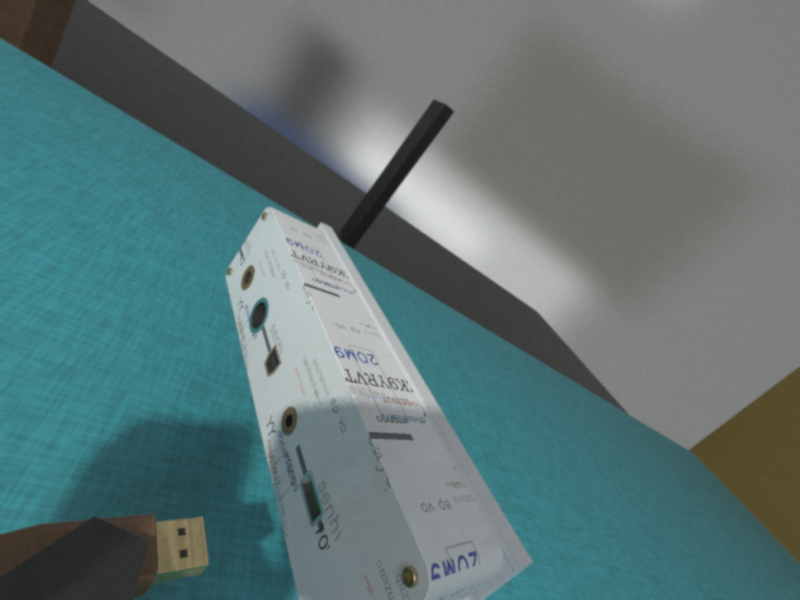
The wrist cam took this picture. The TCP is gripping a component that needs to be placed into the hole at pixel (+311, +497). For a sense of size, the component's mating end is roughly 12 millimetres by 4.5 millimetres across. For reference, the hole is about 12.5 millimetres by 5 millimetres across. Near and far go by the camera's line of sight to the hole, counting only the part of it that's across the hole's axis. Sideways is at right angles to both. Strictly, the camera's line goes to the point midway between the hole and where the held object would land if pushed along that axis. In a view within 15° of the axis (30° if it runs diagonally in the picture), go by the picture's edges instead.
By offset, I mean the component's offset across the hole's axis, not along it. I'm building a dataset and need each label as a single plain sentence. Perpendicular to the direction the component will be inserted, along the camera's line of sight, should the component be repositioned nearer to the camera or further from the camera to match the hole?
It should be repositioned nearer to the camera.
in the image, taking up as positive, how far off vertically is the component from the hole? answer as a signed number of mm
-8.3 mm
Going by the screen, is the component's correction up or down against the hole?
The correction is up on the screen.
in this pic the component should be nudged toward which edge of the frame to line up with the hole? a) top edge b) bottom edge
a
